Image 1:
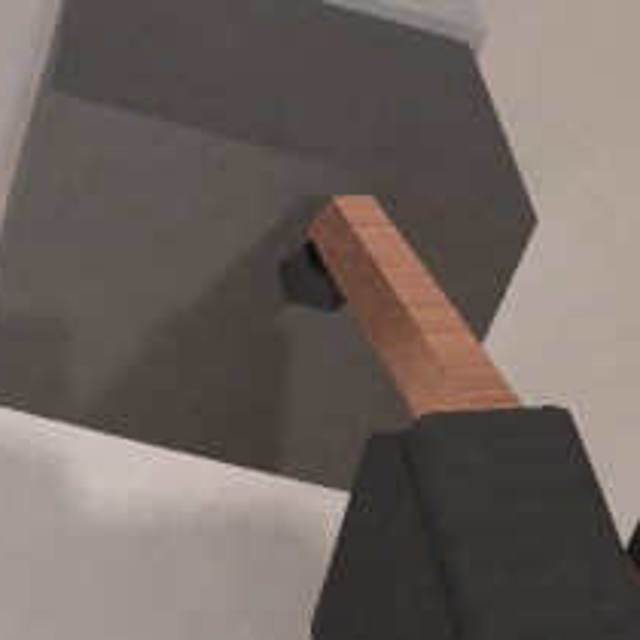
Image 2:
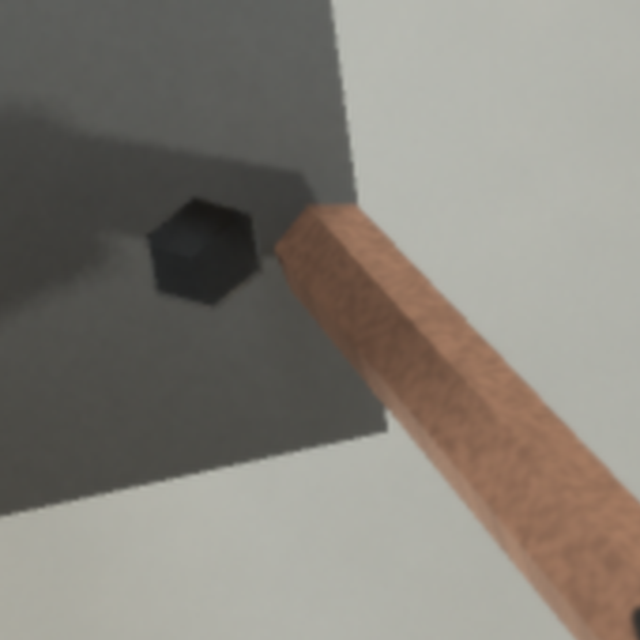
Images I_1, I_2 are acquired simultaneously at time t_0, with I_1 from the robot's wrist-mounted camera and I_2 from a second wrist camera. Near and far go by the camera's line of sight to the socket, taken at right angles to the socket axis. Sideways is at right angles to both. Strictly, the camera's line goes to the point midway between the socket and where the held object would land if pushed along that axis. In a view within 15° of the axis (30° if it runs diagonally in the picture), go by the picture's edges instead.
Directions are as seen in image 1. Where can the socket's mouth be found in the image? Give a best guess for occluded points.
x=323, y=277
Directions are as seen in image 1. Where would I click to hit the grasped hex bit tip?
x=346, y=227
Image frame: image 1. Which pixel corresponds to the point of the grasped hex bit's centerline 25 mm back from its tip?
x=460, y=401
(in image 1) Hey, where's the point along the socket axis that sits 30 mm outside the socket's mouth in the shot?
x=353, y=553
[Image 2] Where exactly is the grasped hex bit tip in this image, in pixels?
x=320, y=244
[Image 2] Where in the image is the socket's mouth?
x=204, y=254
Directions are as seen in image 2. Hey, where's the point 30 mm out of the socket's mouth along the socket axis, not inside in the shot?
x=345, y=555
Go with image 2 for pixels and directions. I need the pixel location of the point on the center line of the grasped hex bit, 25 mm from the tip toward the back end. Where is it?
x=566, y=524
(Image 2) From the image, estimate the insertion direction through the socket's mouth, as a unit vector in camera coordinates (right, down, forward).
[-0.10, -0.38, 0.92]
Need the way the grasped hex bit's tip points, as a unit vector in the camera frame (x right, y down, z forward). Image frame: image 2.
[-0.28, -0.46, 0.85]
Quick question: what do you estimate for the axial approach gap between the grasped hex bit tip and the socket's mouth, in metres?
0.003 m
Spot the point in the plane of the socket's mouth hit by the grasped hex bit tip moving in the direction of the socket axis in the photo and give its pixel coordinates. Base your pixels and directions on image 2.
x=307, y=223
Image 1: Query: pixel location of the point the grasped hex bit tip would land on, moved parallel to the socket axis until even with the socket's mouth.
x=343, y=207
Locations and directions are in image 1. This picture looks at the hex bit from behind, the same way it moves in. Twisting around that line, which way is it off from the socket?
Counterclockwise.
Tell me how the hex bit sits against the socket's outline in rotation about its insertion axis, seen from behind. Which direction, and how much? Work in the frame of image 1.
Counterclockwise, 13 degrees
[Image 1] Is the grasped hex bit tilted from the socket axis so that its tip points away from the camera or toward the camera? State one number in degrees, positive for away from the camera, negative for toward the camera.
5
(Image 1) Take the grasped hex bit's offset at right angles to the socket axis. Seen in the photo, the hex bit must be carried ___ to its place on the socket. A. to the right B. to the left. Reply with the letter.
B
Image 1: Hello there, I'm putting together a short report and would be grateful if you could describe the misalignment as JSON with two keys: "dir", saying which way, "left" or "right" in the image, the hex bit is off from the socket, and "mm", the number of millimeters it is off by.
{"dir": "right", "mm": 2}
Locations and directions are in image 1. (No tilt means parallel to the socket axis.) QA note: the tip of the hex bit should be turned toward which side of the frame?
Right
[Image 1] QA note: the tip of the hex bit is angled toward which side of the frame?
Left
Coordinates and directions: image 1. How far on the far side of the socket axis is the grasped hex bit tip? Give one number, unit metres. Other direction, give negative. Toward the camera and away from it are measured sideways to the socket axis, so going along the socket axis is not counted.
-0.005
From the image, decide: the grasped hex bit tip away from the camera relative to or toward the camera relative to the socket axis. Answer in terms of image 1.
toward
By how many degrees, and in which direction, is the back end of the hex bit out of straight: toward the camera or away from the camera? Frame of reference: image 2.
10°, away from the camera
